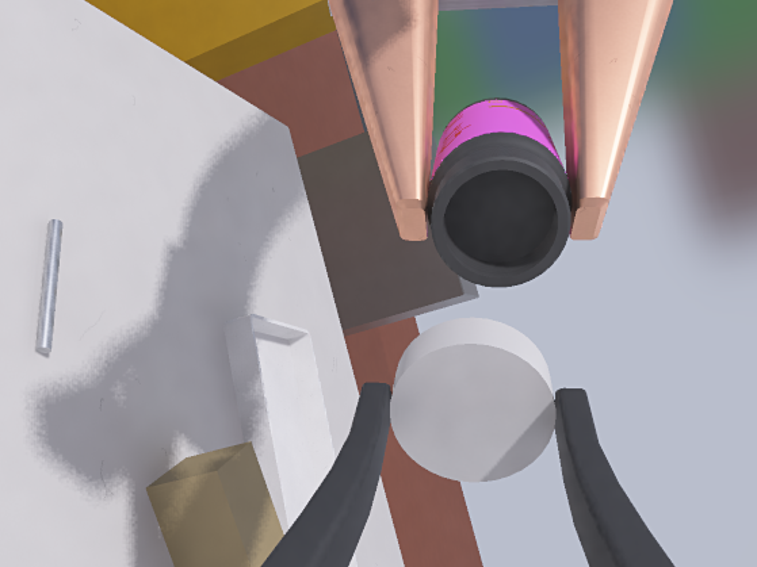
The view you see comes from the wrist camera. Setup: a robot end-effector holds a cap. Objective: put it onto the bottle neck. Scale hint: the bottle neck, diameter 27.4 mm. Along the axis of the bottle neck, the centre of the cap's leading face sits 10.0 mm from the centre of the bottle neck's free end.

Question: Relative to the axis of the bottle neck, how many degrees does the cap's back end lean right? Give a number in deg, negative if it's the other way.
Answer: 0

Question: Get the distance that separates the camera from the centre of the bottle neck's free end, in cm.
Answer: 14.8 cm

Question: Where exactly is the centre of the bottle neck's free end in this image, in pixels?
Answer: [499, 225]

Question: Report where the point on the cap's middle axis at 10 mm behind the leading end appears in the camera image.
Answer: [471, 412]

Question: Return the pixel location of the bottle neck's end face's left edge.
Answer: [433, 228]

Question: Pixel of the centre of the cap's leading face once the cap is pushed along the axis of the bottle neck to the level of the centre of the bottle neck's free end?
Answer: [472, 361]

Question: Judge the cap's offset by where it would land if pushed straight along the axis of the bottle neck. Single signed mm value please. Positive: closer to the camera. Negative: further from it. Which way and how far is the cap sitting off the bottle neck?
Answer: -30.9

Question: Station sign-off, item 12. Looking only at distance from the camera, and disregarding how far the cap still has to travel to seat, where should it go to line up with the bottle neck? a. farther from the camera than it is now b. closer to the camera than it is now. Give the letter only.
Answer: b

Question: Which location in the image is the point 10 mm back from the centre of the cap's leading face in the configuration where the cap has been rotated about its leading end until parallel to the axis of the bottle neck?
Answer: [471, 412]

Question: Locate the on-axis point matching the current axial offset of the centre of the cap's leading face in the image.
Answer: [501, 242]

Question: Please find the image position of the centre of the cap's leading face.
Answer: [471, 385]

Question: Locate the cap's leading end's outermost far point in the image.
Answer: [473, 448]
